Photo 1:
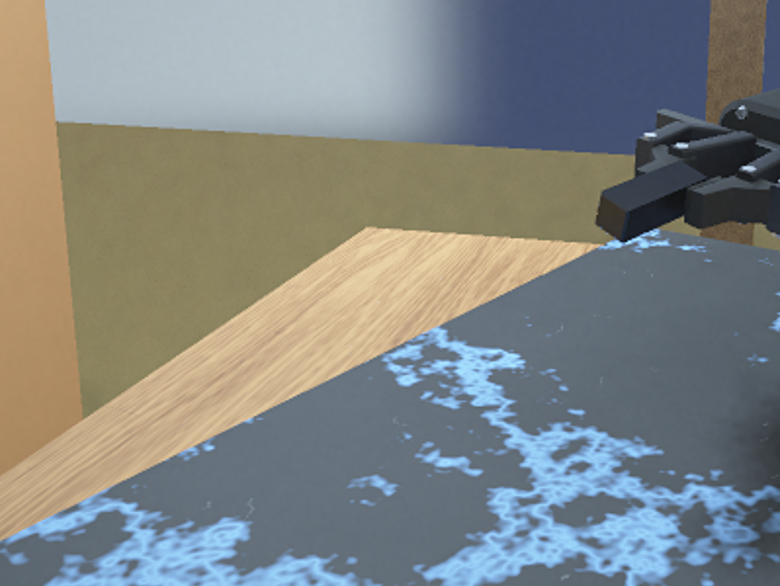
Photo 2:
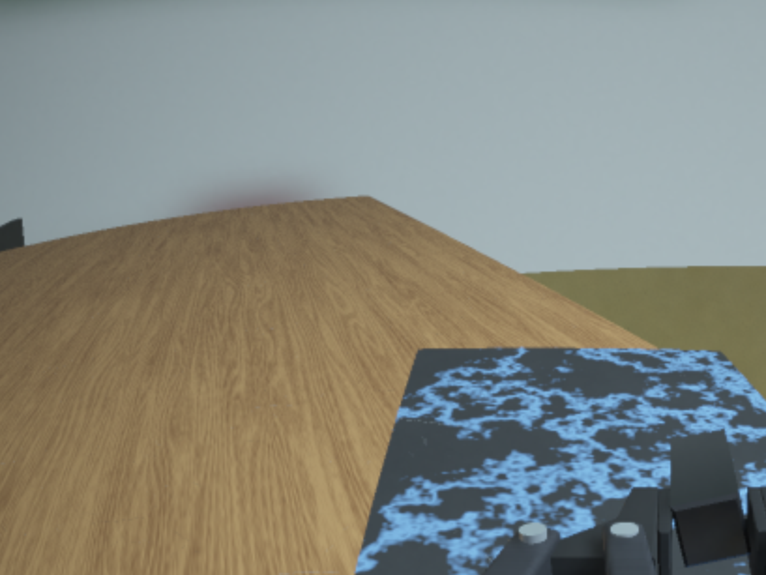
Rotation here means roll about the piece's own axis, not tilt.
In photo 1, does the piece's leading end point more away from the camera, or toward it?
Toward

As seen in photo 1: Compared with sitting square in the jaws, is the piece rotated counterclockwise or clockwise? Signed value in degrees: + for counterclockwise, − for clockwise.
-12

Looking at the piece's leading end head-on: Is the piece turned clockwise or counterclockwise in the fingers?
Clockwise

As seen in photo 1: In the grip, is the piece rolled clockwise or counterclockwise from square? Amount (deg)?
Clockwise, 12°
